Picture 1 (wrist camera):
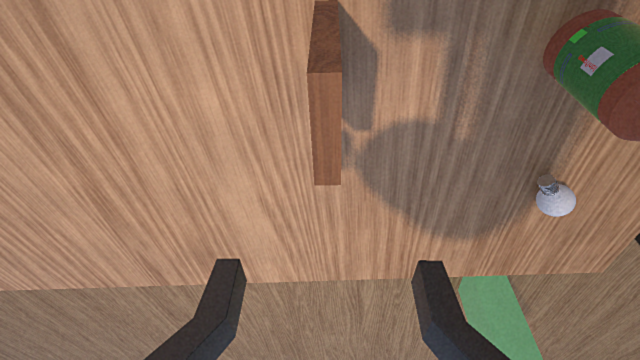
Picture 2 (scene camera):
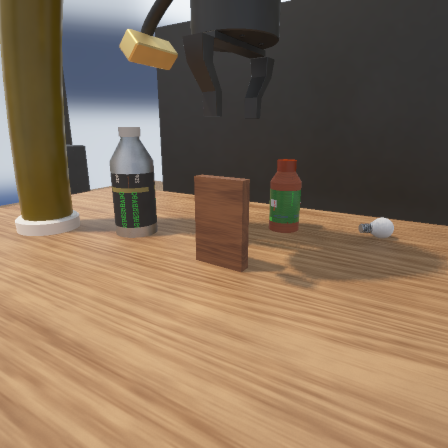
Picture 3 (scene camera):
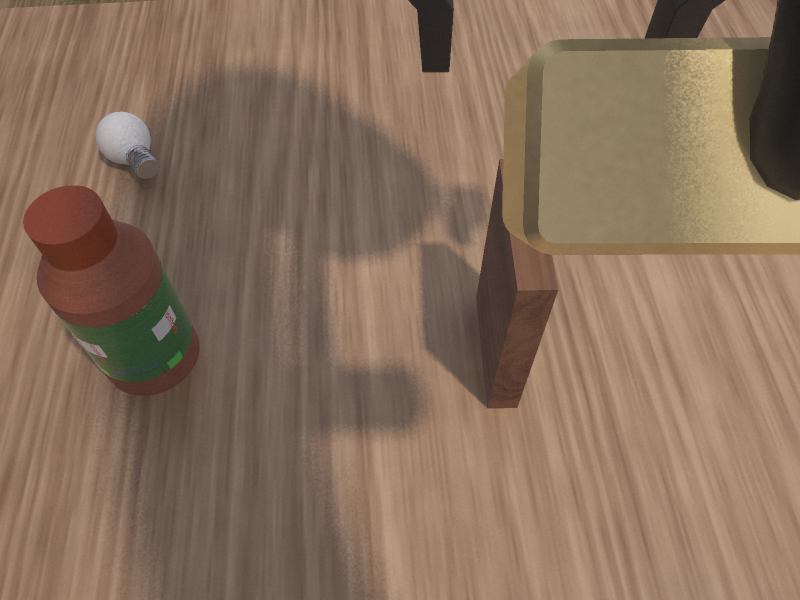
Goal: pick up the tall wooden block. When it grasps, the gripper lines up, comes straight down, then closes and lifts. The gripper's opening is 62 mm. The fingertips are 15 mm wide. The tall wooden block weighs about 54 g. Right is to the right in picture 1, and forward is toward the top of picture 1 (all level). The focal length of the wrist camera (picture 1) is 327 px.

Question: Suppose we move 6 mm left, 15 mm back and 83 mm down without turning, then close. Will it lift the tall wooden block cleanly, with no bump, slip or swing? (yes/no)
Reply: yes
